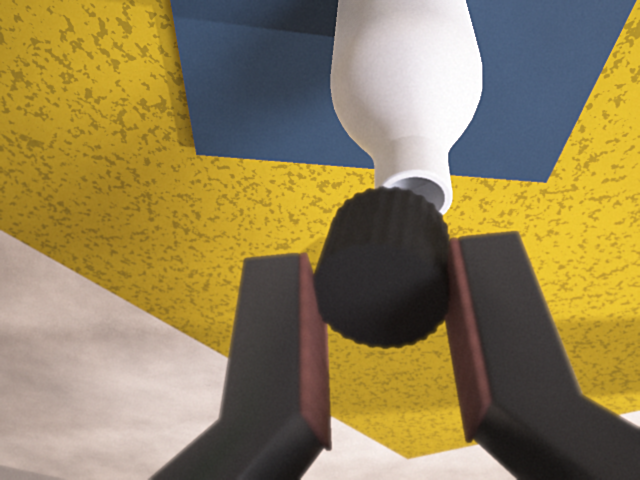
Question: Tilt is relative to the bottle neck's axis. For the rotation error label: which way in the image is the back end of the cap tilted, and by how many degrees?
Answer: Left, 6°

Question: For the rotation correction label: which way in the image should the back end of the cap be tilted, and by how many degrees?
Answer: Right, 6°

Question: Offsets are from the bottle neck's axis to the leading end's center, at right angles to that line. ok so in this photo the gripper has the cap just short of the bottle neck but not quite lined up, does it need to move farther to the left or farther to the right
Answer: farther to the right

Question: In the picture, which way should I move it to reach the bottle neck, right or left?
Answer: right

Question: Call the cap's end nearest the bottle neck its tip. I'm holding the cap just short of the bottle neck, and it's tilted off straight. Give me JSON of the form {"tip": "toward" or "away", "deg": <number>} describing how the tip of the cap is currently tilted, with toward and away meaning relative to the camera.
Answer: {"tip": "away", "deg": 14}

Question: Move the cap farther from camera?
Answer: Yes

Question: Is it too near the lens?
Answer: Yes
